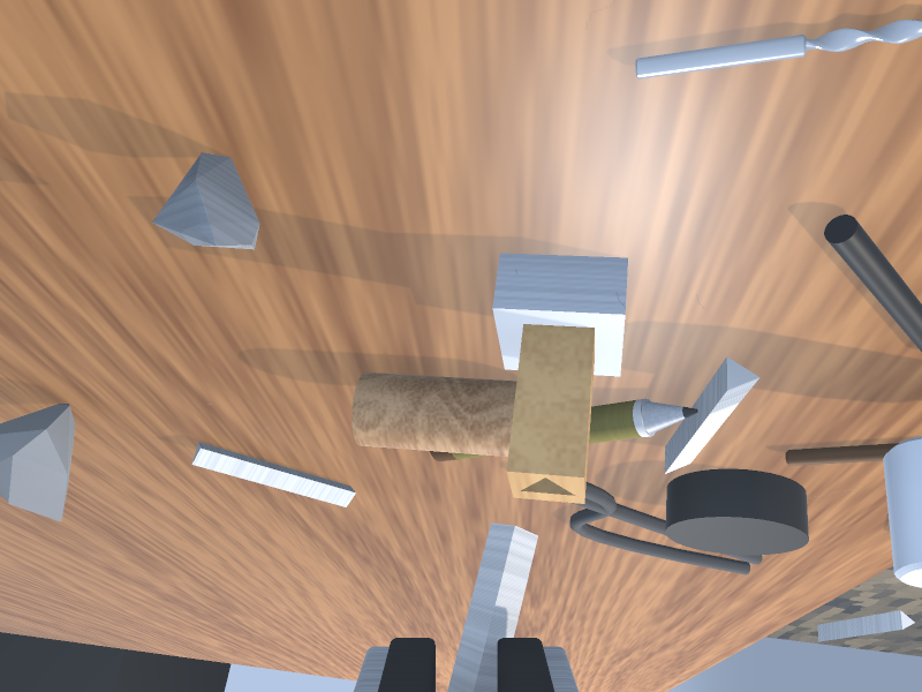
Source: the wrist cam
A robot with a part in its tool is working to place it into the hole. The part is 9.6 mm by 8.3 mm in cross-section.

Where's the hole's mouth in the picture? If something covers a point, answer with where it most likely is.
(547, 488)
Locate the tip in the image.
(514, 528)
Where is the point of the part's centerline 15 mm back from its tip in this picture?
(495, 605)
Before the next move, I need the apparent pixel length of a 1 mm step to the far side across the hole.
1.5
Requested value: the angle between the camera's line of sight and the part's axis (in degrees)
85
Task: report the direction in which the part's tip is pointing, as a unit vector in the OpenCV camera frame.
[0.26, -0.93, 0.27]
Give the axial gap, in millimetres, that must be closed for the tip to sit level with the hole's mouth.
11.4 mm
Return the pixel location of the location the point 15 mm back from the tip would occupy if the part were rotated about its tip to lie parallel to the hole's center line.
(506, 607)
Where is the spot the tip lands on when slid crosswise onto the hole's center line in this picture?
(542, 542)
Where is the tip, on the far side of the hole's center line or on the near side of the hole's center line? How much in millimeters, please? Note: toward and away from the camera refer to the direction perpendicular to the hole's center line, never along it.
8.5 mm to the near side
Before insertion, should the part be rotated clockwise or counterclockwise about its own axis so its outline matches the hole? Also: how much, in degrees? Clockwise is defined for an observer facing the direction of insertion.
7° counterclockwise
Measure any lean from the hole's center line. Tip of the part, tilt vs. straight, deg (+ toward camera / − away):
10°
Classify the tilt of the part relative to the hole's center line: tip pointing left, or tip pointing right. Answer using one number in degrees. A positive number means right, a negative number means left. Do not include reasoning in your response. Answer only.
8
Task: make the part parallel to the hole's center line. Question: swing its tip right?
no
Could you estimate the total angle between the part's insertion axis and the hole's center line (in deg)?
13
